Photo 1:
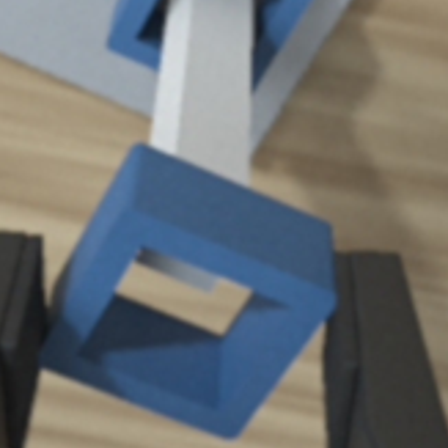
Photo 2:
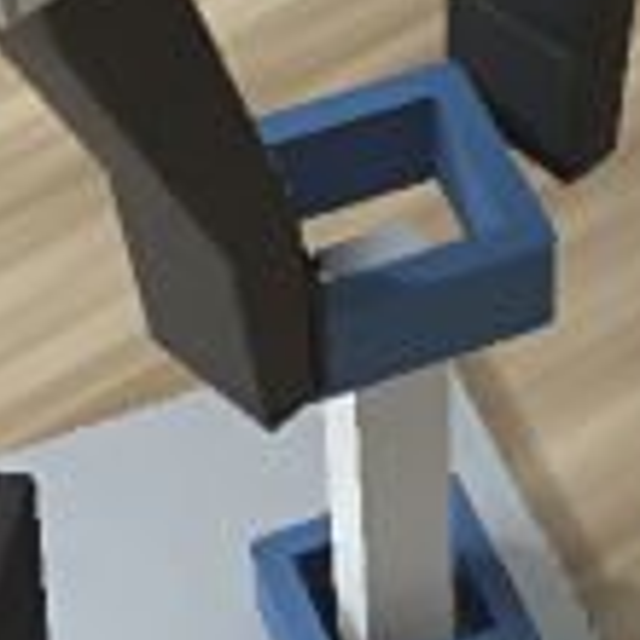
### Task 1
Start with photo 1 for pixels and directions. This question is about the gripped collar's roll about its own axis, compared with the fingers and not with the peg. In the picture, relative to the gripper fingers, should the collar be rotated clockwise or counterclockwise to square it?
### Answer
It should be rotated counterclockwise.
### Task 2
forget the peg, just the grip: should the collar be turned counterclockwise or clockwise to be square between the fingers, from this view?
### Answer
counterclockwise
